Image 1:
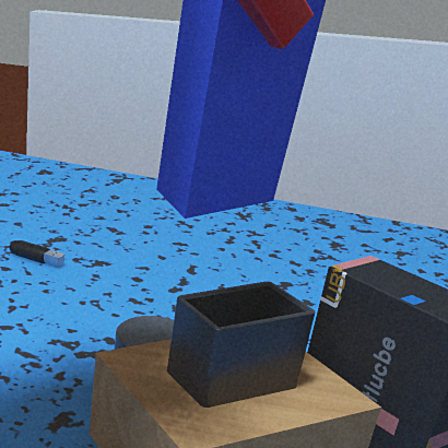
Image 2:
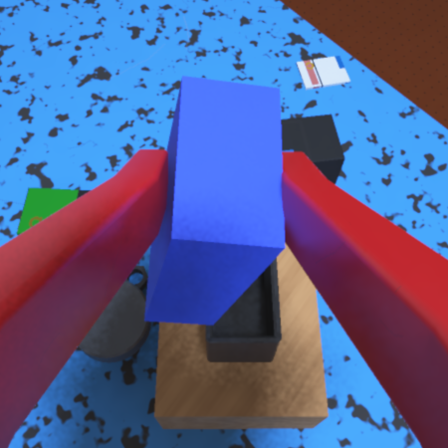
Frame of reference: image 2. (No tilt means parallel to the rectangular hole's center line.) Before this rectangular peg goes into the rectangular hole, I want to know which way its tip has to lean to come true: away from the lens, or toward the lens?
Toward the lens

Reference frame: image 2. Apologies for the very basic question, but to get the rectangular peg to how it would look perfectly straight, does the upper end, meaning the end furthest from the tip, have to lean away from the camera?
Yes

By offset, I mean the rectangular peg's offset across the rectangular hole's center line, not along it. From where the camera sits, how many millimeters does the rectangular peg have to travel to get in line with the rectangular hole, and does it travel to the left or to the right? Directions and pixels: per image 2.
22.2 mm, to the right

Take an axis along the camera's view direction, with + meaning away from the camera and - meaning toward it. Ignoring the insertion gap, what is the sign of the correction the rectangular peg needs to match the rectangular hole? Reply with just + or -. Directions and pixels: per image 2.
+

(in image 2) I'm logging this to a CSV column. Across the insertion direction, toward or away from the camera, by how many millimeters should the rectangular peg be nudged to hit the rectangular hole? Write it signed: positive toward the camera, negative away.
-5.9

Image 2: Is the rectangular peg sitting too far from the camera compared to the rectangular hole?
No

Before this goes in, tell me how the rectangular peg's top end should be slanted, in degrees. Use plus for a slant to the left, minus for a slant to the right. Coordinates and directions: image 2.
+10.2°

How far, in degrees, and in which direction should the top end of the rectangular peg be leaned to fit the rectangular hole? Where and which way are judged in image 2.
10.2° to the left

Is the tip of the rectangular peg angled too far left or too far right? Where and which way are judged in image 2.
Too far left
